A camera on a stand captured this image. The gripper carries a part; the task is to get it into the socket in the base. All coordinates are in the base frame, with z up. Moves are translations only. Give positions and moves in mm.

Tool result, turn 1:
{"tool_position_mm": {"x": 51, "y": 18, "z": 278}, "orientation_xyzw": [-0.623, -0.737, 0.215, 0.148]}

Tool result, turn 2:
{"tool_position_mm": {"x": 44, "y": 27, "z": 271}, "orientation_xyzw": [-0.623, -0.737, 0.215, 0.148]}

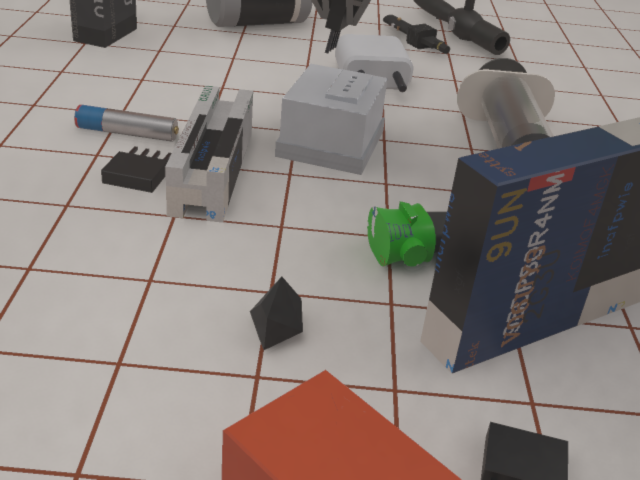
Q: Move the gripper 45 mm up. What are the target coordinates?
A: {"x": 44, "y": 27, "z": 316}
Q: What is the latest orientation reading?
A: [-0.623, -0.737, 0.215, 0.148]
